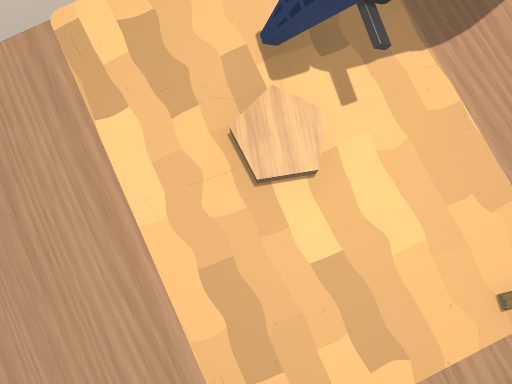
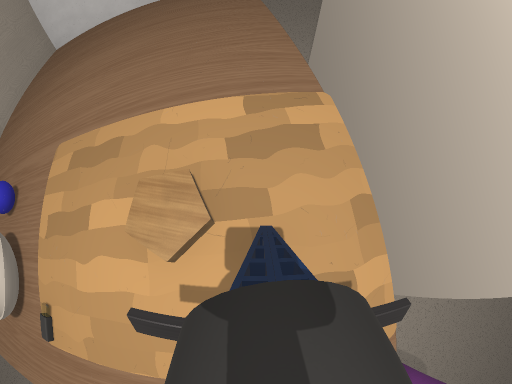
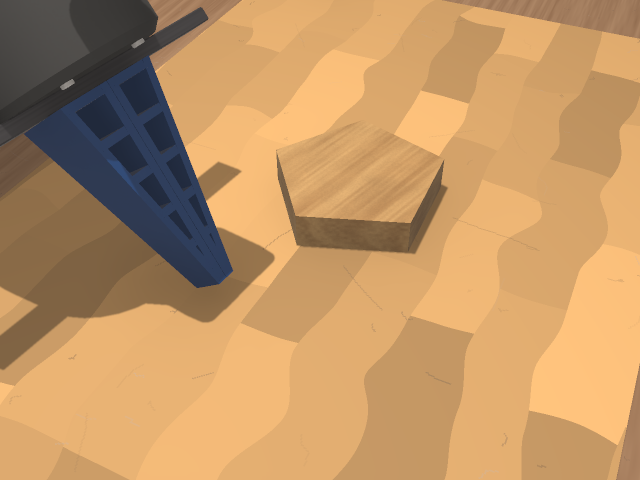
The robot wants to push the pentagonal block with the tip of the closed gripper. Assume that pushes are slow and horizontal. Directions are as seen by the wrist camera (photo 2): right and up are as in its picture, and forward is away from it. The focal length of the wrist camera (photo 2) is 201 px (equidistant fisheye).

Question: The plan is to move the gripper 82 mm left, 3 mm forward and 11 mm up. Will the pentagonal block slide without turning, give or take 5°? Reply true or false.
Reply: true
